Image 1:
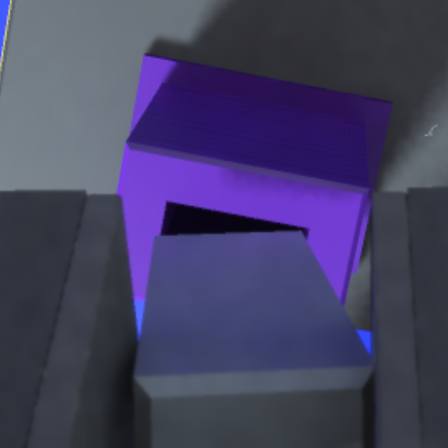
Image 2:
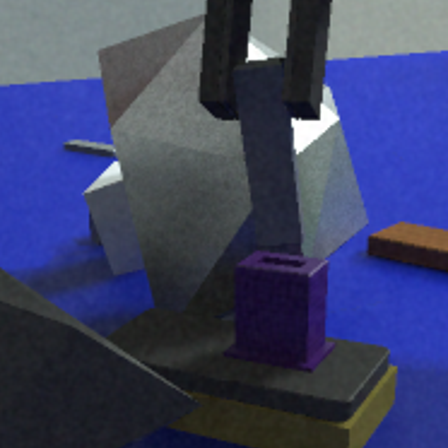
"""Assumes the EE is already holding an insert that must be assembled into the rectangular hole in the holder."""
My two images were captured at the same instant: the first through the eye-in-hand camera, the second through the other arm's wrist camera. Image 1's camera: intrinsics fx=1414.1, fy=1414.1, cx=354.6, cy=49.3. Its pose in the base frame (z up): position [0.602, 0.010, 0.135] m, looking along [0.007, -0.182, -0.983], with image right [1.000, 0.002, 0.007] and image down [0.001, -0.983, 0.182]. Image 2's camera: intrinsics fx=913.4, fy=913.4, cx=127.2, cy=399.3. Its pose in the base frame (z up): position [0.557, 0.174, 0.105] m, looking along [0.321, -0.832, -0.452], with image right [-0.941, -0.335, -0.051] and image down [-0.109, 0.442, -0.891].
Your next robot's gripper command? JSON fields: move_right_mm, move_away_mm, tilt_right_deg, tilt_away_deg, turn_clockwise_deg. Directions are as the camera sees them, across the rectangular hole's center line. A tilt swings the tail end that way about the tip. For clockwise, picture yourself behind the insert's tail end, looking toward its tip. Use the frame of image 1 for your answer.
{"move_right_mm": 0.0, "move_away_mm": 0.2, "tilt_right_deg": -4, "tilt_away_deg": 11, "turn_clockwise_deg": 12}
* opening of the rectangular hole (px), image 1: [232, 242]
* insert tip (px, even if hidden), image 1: [228, 260]
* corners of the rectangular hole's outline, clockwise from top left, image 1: [166, 200], [309, 228], [298, 284], [155, 257]
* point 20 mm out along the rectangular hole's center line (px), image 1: [205, 351]
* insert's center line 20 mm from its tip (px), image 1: [239, 320]
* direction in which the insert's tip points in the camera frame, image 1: [-0.12, -0.02, 0.99]
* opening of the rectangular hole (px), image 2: [281, 261]
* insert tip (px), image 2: [282, 243]
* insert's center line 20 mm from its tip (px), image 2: [270, 158]
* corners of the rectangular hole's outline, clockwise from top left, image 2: [256, 261], [264, 256], [307, 261], [300, 267]
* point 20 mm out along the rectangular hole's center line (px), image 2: [284, 172]
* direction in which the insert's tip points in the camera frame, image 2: [0.21, 0.81, 0.54]
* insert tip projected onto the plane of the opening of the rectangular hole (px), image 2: [281, 262]
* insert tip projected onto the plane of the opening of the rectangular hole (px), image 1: [233, 240]
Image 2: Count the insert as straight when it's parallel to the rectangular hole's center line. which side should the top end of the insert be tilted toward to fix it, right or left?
right
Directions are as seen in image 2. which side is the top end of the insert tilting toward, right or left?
left
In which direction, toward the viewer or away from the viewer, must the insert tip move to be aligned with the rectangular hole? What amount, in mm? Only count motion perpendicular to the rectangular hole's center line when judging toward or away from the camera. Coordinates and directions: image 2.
0.1 mm away
